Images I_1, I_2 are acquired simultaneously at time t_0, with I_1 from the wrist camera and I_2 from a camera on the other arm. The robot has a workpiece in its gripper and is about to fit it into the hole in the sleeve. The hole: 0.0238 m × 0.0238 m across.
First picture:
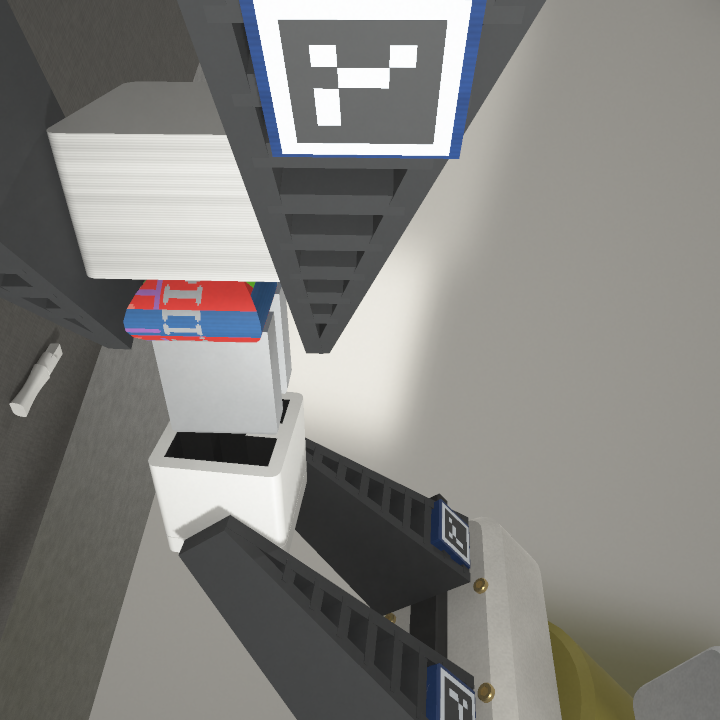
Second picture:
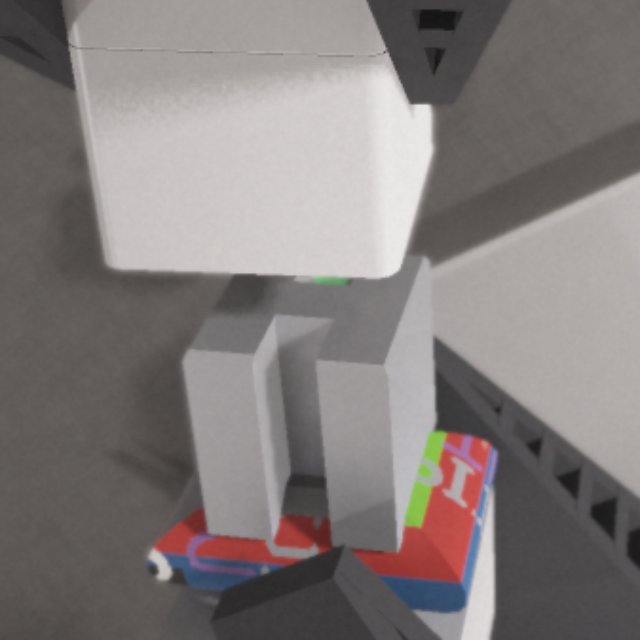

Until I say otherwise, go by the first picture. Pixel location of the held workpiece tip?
(236, 401)

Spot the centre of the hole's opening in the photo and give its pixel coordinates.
(230, 426)

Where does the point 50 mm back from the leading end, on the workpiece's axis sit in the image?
(203, 181)

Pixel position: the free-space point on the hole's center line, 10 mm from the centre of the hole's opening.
(226, 393)

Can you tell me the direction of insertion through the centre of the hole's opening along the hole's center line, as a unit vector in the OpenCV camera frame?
[-0.02, 0.82, 0.57]

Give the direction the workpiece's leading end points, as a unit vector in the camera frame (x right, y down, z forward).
[0.00, 0.82, 0.57]

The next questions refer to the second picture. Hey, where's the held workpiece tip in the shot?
(313, 299)

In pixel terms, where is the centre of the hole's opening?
(282, 200)

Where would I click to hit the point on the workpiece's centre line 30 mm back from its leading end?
(331, 501)

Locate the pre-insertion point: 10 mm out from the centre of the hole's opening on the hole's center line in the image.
(289, 276)

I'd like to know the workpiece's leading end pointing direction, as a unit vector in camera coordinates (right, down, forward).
[0.01, -0.90, -0.44]

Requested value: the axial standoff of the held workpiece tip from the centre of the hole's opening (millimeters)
10.7 mm

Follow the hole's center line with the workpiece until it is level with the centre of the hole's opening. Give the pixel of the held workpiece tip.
(306, 216)

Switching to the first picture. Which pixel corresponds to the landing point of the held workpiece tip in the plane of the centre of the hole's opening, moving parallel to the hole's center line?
(240, 437)

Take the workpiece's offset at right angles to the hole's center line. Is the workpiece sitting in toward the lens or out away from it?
in

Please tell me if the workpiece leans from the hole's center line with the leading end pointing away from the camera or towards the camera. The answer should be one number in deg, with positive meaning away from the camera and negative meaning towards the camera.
-0.3

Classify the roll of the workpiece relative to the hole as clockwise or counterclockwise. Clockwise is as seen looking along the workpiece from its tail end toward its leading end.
Counterclockwise

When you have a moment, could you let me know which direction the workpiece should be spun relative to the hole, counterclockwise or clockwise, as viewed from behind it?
Clockwise

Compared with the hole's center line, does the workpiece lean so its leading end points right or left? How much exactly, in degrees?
Right, 0.9°

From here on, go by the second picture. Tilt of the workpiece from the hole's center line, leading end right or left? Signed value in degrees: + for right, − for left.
-0.3
